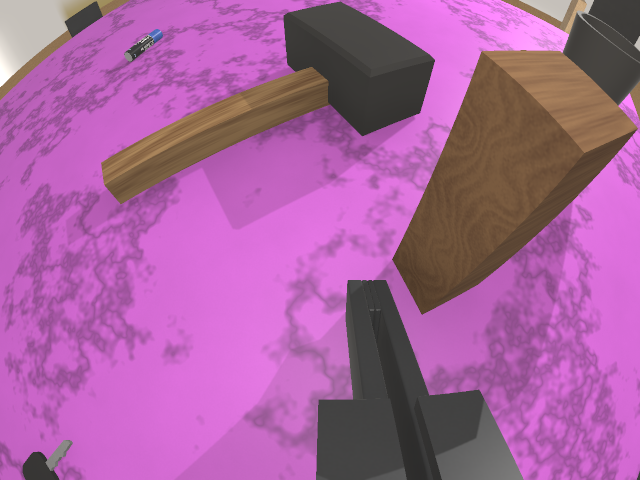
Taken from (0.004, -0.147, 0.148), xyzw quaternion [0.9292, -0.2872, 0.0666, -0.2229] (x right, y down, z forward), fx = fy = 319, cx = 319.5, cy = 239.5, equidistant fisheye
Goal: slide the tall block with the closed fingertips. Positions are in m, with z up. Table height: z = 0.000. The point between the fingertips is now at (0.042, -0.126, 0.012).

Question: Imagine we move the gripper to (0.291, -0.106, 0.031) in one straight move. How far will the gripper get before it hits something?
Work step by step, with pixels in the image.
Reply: Path of the gripper's tip: (365, 300) to (572, 97)
Height above the table: 0.012 m to 0.031 m
After 0.016 m, a finger hits the tall block at (411, 258).
Answer: About 0.016 m
